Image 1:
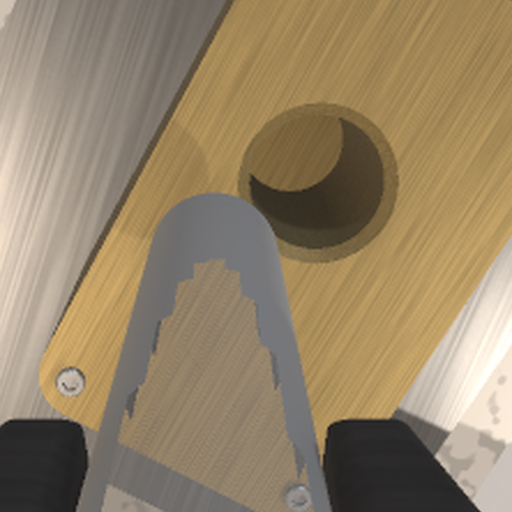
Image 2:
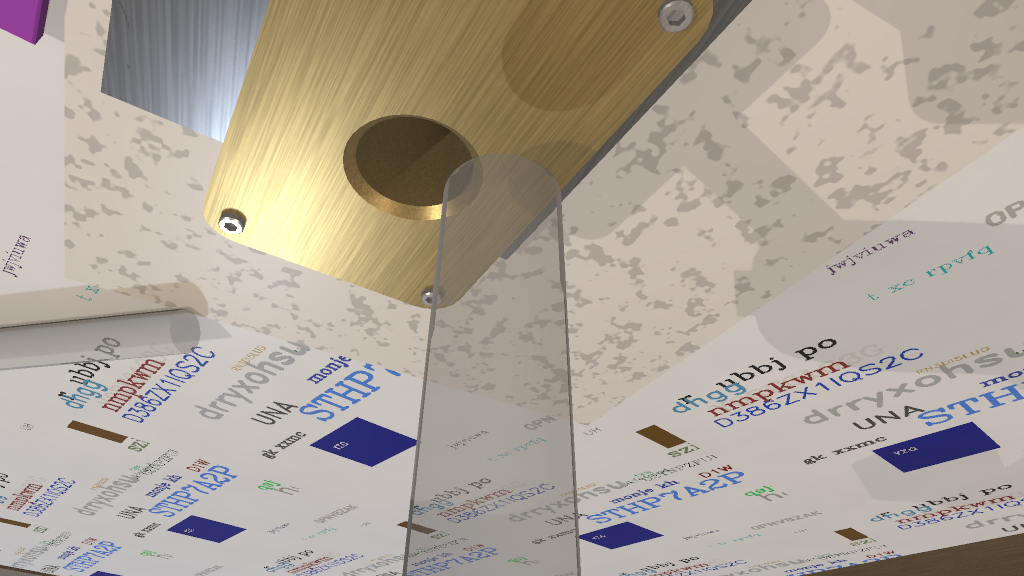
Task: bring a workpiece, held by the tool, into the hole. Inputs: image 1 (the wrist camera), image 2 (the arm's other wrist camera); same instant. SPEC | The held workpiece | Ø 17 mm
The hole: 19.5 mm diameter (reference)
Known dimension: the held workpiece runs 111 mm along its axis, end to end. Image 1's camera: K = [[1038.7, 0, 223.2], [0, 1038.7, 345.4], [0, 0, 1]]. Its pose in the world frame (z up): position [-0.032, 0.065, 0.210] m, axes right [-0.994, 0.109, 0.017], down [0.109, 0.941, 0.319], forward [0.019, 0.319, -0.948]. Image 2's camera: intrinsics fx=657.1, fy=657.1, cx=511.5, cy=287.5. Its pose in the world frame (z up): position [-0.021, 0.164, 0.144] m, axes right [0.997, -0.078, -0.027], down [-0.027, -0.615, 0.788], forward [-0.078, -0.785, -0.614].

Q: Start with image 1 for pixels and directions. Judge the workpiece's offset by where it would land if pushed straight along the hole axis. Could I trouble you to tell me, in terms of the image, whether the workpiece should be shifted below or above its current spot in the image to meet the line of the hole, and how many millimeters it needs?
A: Above, 7.2 mm

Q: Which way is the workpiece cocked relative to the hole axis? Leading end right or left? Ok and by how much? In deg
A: Right, 1.0°

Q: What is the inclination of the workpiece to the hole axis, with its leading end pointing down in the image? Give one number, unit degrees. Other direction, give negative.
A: -0.7
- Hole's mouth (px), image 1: (318, 185)
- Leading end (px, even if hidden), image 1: (214, 254)
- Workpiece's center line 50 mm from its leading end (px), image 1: (209, 393)
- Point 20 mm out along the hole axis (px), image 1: (334, 212)
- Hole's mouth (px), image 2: (413, 171)
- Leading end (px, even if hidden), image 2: (502, 194)
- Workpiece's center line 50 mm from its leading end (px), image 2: (492, 547)
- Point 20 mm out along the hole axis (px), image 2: (397, 264)
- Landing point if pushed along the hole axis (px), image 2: (505, 141)
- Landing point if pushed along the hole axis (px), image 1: (213, 234)

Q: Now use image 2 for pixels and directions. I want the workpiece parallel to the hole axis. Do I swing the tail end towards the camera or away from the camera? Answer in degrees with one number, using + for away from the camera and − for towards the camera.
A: 0.8
